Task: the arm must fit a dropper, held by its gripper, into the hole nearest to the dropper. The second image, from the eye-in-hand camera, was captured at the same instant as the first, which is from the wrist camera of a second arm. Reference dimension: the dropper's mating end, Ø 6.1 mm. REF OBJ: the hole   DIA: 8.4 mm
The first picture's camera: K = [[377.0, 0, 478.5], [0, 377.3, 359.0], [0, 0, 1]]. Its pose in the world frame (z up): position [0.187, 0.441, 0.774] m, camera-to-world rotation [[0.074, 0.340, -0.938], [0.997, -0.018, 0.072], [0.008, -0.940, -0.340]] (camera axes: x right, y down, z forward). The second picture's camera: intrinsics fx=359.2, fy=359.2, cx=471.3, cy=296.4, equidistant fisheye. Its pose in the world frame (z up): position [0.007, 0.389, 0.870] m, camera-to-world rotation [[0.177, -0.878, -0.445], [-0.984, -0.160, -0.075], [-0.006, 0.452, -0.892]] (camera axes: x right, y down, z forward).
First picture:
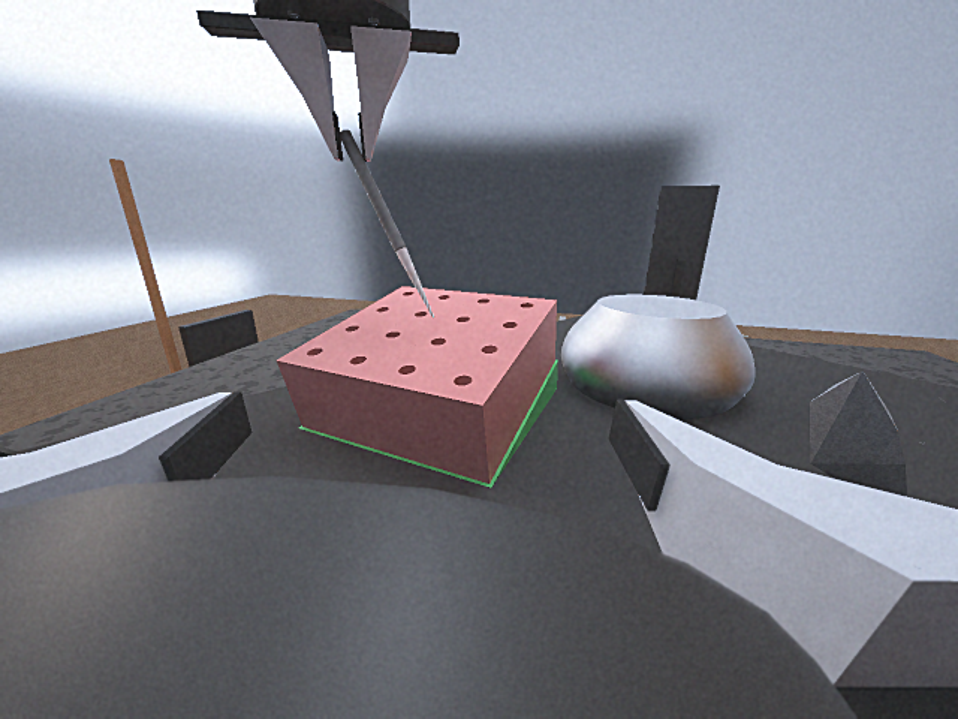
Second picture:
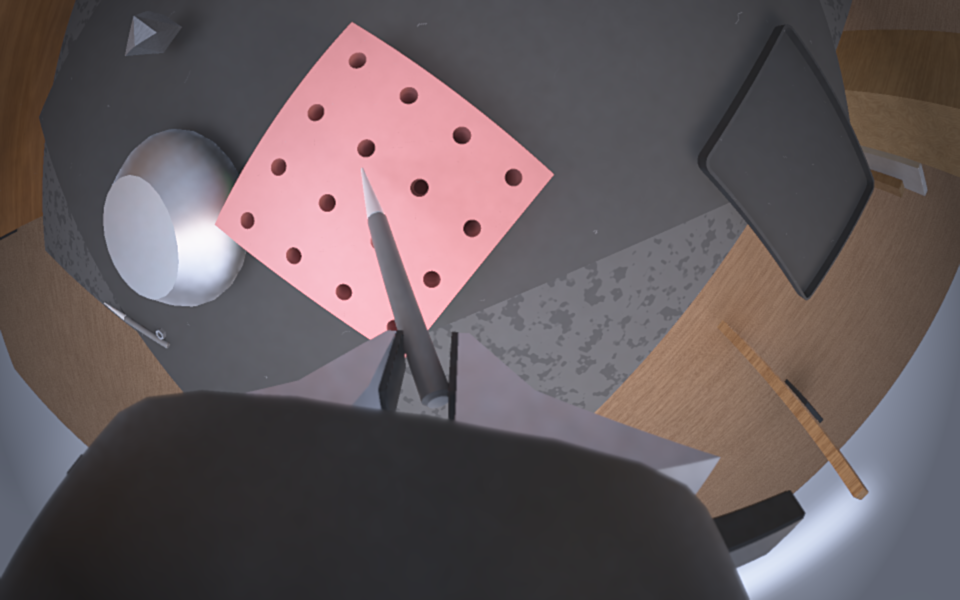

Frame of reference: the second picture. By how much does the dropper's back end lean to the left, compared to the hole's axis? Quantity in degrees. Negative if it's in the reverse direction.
-15.1
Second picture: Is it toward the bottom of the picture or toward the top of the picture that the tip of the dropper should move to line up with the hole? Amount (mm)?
9.5 mm up
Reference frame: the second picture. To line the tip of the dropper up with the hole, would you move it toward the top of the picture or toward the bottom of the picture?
Up
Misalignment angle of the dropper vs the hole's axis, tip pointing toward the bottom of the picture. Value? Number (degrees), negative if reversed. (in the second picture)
-27.5
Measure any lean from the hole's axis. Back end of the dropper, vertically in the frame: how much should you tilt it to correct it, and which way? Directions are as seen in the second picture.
27.5°, up
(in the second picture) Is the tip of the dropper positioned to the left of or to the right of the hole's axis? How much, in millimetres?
0.2 mm left
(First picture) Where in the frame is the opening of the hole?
(438,341)
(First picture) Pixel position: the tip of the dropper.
(433,317)
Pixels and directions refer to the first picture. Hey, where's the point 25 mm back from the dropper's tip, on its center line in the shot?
(413,276)
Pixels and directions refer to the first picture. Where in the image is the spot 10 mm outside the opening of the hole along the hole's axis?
(436,324)
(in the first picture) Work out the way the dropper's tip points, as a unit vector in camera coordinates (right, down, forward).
[0.43, 0.90, 0.08]
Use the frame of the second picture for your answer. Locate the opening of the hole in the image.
(366,148)
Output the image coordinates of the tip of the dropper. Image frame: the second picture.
(362,168)
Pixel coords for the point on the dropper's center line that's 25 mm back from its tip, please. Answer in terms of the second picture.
(370,197)
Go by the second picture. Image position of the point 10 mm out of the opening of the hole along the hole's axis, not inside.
(362,146)
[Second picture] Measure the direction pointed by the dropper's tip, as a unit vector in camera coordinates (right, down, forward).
[-0.36, -0.69, 0.63]
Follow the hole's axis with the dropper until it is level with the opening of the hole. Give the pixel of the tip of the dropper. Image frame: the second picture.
(366,169)
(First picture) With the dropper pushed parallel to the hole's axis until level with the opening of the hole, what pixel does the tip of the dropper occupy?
(436,334)
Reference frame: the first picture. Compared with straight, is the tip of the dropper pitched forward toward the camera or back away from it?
The tip is pitched forward toward the camera.
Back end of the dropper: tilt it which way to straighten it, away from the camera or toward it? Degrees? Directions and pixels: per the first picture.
Toward the camera, 27.3°
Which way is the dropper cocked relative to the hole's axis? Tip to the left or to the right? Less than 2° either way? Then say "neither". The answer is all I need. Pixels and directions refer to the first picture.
Right
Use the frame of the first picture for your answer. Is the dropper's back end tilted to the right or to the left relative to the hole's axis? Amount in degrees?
17.5° left
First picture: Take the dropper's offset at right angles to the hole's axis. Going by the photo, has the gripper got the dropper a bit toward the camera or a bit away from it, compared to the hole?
A bit away from the camera, 9.5 mm.
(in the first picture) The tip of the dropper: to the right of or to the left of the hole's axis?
Left
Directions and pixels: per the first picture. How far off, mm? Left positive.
0.7 mm
